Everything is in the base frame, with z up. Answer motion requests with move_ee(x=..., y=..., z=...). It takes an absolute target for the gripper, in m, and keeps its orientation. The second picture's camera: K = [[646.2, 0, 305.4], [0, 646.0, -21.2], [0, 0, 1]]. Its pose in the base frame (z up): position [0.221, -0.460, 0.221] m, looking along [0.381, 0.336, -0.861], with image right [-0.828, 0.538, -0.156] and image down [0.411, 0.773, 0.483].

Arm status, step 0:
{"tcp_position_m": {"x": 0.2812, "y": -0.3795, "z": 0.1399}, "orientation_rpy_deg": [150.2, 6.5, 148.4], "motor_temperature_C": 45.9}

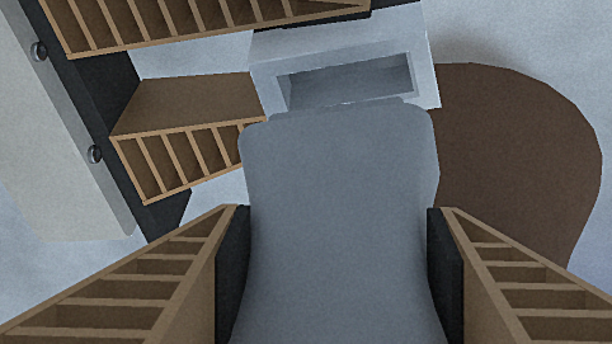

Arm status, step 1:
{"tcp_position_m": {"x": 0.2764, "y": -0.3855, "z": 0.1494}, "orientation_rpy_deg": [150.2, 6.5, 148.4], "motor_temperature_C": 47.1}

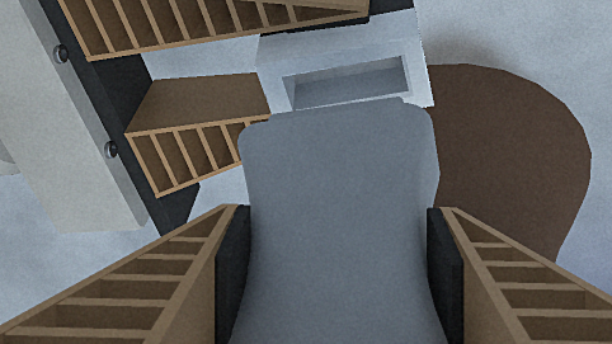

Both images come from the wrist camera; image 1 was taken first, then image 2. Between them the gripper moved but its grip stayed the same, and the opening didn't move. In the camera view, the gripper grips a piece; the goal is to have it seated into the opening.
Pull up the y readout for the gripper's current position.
-0.3855 m
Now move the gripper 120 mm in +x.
move_ee(x=0.3964, y=-0.3855, z=0.1494)
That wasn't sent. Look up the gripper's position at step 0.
{"x": 0.2812, "y": -0.3795, "z": 0.1399}
